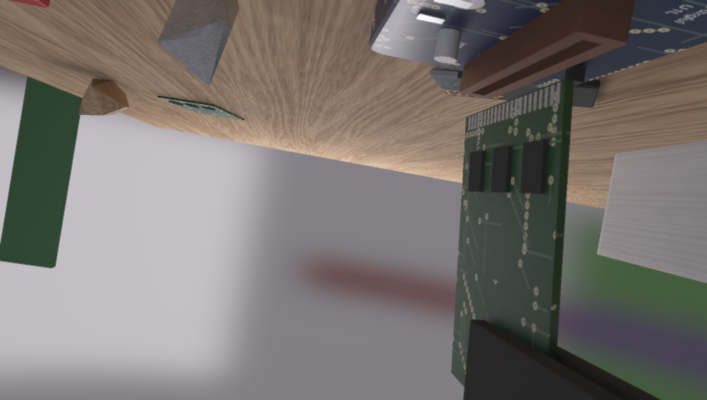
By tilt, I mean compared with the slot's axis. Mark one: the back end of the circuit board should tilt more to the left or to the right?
left
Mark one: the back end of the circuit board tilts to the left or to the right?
right
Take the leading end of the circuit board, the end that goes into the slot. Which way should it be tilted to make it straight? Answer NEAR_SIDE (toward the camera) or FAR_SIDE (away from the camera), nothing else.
FAR_SIDE
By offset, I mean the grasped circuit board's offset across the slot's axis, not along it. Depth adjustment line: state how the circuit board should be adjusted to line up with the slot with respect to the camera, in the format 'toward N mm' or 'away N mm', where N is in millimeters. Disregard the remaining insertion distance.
toward 4 mm
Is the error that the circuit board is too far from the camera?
Yes
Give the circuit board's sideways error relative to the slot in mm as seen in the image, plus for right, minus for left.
-2 mm
